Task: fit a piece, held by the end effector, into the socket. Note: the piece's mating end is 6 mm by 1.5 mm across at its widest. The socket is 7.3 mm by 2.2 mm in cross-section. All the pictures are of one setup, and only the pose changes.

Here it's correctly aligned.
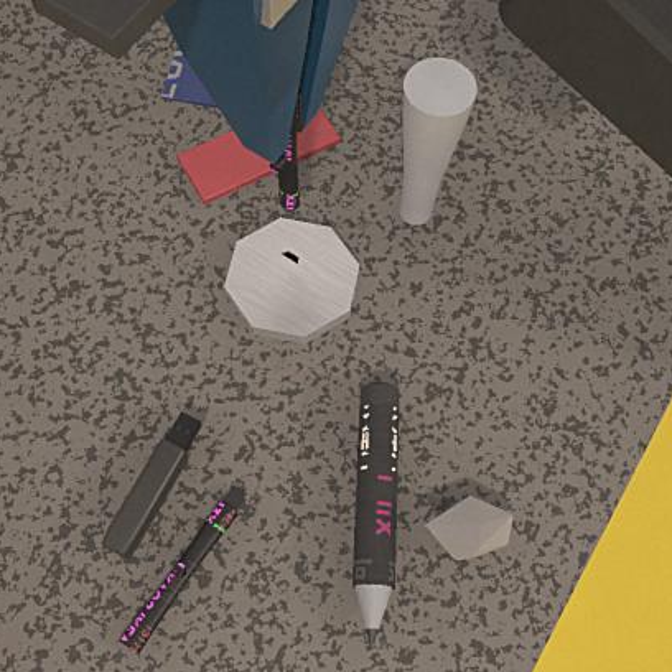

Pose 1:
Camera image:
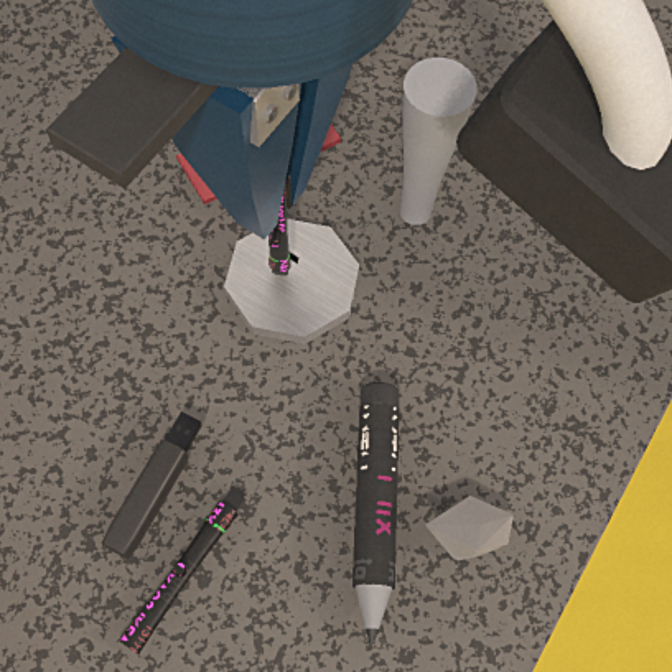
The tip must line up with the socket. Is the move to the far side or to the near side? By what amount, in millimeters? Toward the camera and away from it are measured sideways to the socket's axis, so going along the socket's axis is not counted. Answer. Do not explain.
7.7 mm to the far side
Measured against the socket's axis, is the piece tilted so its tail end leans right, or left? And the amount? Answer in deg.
0°
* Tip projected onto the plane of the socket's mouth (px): [280, 274]

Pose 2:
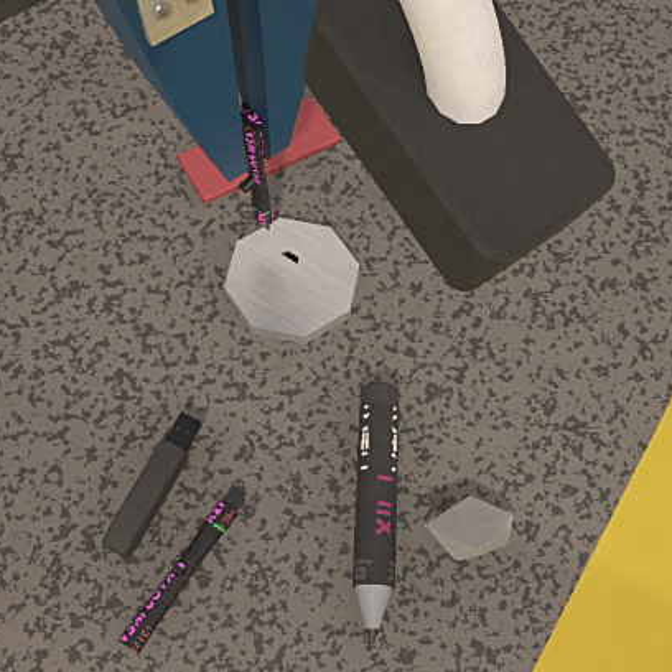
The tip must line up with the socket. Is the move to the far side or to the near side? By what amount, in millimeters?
4.8 mm to the near side
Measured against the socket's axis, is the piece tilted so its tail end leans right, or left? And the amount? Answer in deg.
2° left
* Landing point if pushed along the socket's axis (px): [266, 246]

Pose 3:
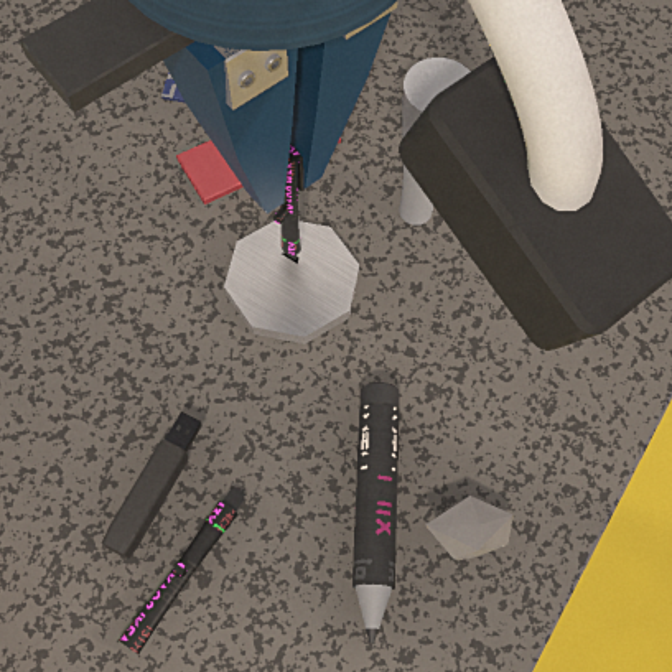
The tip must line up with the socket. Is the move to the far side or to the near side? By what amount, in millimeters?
0.1 mm to the far side
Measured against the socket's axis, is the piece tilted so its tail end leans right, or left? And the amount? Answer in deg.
0°
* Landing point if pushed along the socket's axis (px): [291, 256]

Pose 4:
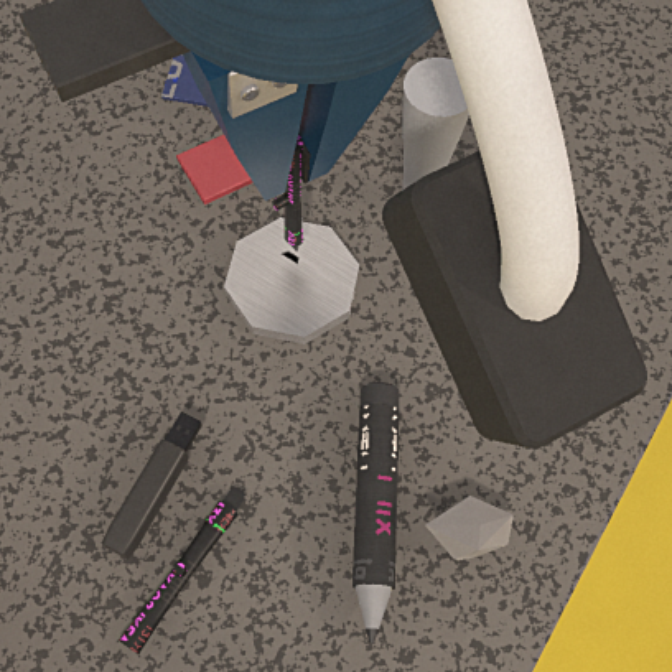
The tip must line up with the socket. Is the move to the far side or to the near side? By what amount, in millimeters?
1.1 mm to the far side
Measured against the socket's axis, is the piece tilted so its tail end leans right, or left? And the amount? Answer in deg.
0°
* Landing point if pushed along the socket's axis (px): [294, 258]
